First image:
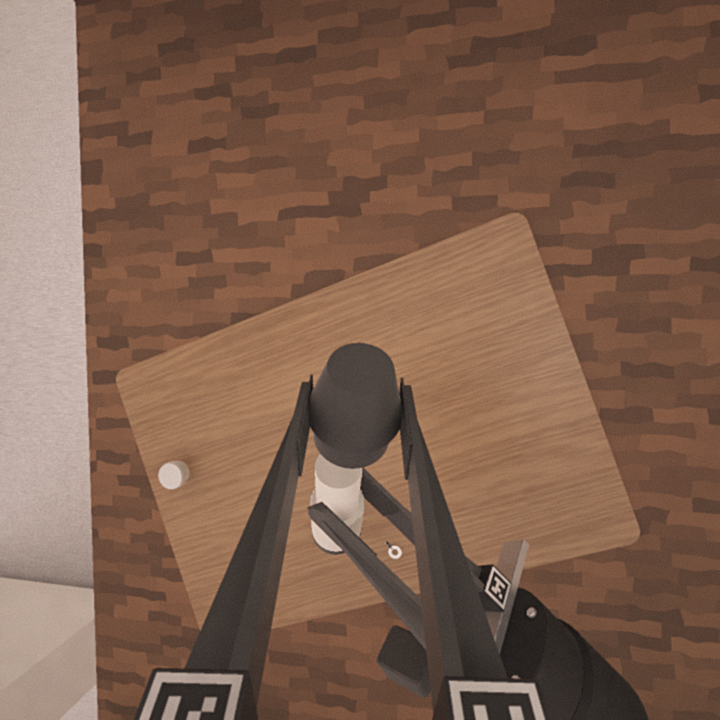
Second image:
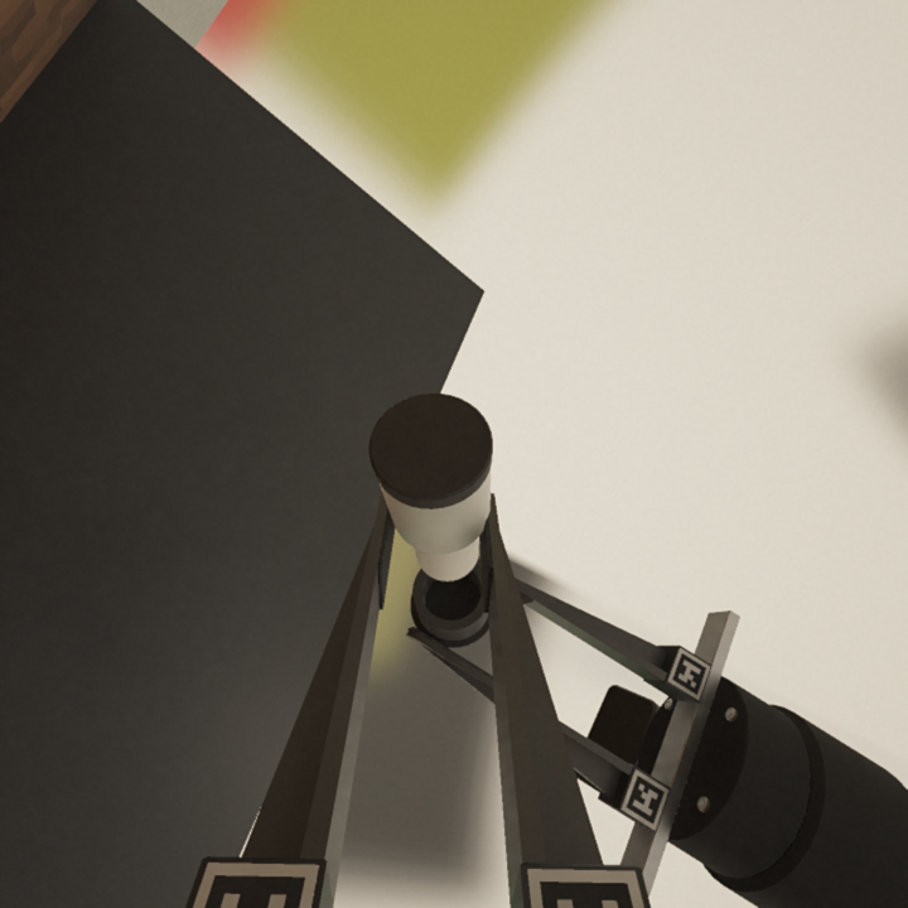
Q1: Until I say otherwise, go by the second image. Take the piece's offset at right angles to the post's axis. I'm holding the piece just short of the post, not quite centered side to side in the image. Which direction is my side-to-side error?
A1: Leftward.
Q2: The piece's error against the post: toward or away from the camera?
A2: Toward
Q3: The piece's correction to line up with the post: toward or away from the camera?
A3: Away
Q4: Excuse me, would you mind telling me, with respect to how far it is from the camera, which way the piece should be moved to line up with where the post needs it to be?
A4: Farther from the camera
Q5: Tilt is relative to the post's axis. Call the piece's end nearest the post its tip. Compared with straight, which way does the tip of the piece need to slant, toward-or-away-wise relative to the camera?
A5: Toward the camera
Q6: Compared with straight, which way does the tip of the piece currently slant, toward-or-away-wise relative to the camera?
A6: Away from the camera
